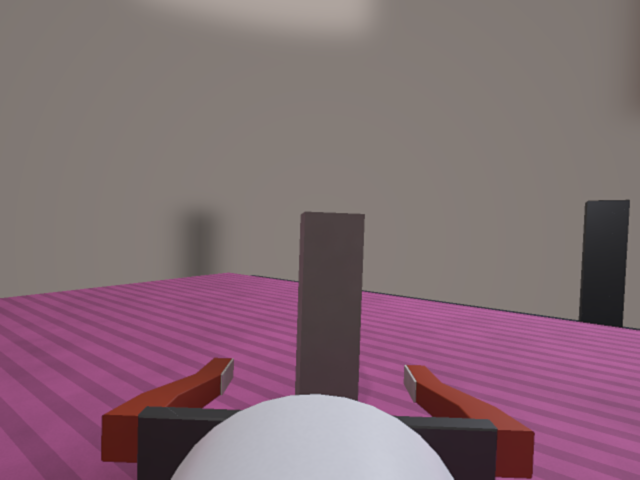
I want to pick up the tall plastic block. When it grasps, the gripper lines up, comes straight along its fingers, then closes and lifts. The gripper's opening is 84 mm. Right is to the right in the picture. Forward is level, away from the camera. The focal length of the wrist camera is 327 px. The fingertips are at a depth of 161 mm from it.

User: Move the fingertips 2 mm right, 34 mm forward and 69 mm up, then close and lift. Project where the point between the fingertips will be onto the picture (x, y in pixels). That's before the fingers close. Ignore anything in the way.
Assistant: (326, 231)

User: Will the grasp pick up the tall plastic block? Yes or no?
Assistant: Yes

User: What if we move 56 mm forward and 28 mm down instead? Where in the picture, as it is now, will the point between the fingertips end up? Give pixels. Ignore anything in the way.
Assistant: (317, 376)

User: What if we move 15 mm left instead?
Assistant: (287, 369)

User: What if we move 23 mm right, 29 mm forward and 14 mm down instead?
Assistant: (357, 374)

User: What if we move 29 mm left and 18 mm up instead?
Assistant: (260, 333)
